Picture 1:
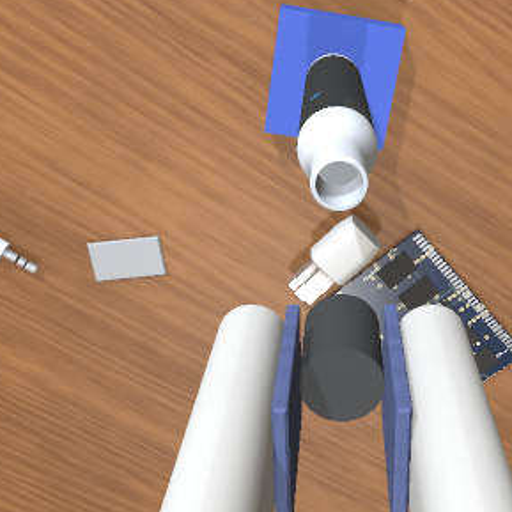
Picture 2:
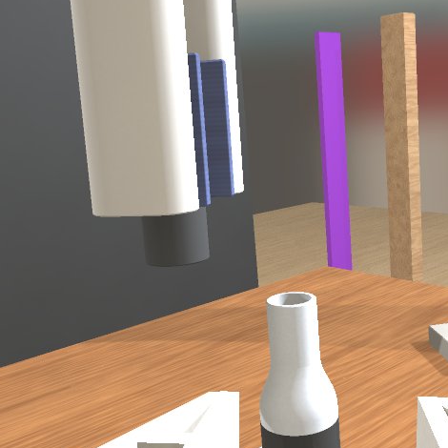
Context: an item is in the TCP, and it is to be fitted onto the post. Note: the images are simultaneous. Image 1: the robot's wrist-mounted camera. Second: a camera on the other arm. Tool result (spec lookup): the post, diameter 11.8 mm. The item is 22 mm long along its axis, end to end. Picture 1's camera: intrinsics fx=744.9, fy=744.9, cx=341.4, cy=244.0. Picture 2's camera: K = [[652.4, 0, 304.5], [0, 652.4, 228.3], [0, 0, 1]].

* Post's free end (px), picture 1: [339, 184]
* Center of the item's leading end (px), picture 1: [341, 327]
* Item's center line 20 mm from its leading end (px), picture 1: [341, 380]
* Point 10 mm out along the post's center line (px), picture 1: [340, 200]
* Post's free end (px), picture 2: [291, 298]
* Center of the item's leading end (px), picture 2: [177, 259]
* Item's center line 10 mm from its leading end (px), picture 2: [174, 218]
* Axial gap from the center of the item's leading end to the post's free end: 9.9 mm
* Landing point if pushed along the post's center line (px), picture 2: [181, 299]
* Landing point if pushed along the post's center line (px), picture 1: [340, 304]
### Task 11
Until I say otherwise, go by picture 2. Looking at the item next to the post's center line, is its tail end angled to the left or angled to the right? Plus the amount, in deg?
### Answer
Right, 0.9 deg
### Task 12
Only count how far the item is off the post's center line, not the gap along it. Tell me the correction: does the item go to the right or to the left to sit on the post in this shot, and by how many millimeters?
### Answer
To the right, 25.8 millimeters
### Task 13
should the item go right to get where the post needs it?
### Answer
yes
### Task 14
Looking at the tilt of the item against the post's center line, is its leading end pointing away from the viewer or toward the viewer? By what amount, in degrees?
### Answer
Toward, 1.0 deg
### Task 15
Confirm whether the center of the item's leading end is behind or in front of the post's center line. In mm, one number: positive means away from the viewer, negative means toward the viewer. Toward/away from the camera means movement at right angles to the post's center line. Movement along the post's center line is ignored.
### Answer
+8.5
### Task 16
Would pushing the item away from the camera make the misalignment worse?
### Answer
Yes
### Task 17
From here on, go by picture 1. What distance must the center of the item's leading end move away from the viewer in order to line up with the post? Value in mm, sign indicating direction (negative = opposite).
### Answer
-27.2
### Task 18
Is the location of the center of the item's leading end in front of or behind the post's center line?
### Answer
Behind
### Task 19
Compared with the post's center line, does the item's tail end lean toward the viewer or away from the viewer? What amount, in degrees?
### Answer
Toward, 0.5 deg
